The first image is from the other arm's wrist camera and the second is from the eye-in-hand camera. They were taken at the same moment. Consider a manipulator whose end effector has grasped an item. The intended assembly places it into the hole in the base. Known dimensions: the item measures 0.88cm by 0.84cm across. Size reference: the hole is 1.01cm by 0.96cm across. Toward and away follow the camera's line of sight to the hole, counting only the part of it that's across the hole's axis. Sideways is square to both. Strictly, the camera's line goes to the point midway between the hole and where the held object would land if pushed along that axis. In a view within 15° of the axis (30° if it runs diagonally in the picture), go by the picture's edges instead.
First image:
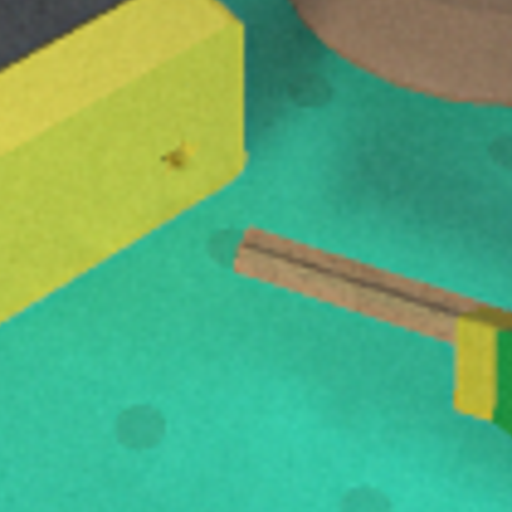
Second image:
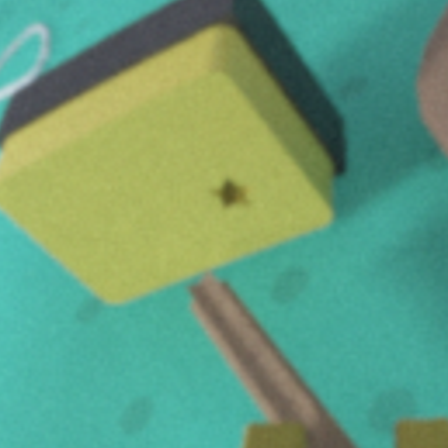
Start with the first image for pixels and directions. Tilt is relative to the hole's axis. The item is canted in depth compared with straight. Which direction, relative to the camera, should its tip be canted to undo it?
Away from the camera

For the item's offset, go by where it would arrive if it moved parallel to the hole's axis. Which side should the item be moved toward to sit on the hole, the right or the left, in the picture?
right

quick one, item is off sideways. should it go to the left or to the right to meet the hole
to the right

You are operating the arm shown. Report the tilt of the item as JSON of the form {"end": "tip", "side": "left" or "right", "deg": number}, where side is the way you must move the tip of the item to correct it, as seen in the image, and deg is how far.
{"end": "tip", "side": "right", "deg": 27.7}
